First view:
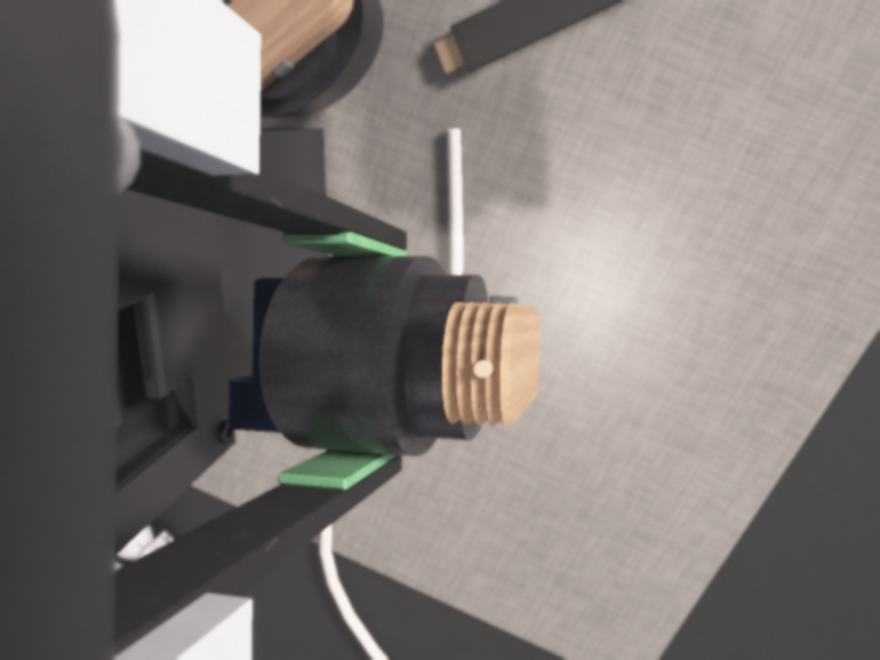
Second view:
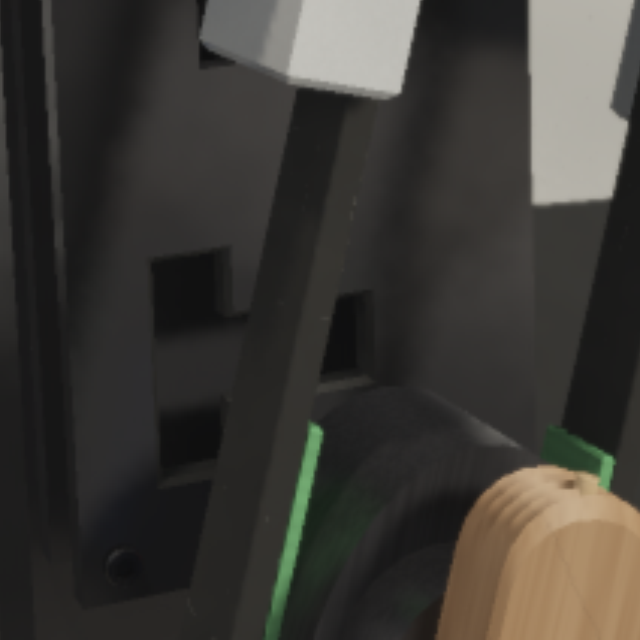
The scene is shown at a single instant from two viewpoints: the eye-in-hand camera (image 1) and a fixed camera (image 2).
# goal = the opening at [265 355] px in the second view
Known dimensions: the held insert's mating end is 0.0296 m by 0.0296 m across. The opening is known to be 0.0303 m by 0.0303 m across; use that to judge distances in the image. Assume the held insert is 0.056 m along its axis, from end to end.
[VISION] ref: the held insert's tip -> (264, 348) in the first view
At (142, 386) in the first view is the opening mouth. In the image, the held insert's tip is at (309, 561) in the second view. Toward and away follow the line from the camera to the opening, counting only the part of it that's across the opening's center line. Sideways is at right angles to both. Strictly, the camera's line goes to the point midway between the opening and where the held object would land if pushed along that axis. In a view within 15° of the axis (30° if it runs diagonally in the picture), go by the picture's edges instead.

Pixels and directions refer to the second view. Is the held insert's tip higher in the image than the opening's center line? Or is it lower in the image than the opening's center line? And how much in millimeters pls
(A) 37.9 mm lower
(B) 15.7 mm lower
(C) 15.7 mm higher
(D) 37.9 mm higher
B

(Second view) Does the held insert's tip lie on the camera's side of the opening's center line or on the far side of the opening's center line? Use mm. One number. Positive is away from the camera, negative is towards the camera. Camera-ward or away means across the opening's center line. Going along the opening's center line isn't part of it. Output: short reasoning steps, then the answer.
The second view: leading end at (309, 561), opening at (265, 355)
The first view: leading end at (264, 348), opening at (142, 386)
Let g be the gap along the axis, d the offset away from the second view's camera, and s the offset downward in the second view
s ≈ 15.7 mm
In the second view it looks 21.3 mm out along the axis: 0.51 g + 0.86 d - 0.04 s = 21.3
In the first view it looks 22.6 mm out along the axis: 0.83 g + 0.22 d + 0.51 s = 22.6
Solving: g = 12.8 mm, d = 17.9 mm
Final answer: 17.9

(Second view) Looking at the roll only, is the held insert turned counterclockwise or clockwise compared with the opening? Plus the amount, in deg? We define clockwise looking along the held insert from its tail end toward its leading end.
16 degrees clockwise

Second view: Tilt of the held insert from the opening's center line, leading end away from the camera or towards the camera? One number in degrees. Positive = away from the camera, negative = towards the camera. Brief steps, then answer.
If it were straight, the held insert would be seen about 35° from end-on
It's seen about 35° from end-on
Its tail end leans 35 - 35 = 0°
Final answer: 0

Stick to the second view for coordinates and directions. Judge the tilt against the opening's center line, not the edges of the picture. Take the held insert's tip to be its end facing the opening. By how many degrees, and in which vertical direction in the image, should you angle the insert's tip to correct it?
4° up
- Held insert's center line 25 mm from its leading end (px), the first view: (376, 353)
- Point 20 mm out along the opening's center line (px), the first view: (243, 395)
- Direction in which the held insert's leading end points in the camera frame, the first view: [-0.97, -0.03, 0.23]
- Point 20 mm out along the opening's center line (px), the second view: (327, 409)
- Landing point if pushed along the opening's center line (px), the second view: (271, 522)
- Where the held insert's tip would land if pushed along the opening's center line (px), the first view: (210, 344)
